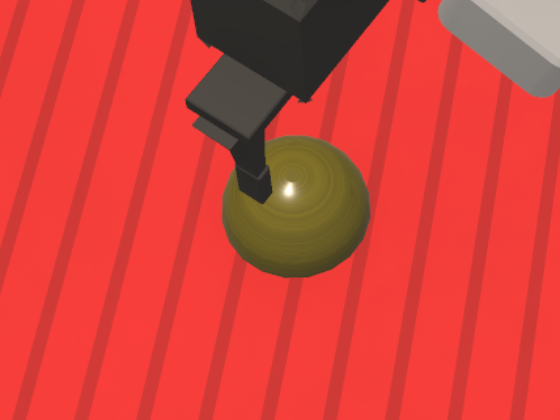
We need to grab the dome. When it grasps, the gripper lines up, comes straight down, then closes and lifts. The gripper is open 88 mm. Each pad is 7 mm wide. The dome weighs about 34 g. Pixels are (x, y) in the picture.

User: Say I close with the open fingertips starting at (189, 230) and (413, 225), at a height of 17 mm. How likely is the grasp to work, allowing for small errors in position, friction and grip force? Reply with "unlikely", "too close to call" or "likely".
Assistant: unlikely
